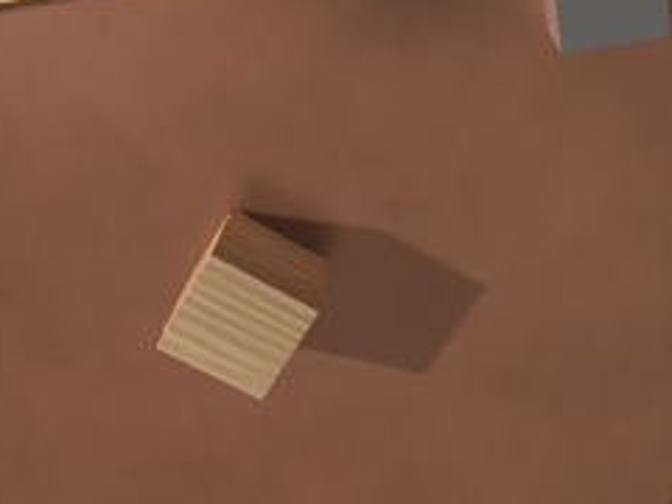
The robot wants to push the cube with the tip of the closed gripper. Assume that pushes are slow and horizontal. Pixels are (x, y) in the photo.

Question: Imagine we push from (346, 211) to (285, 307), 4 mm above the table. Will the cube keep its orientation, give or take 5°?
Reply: No
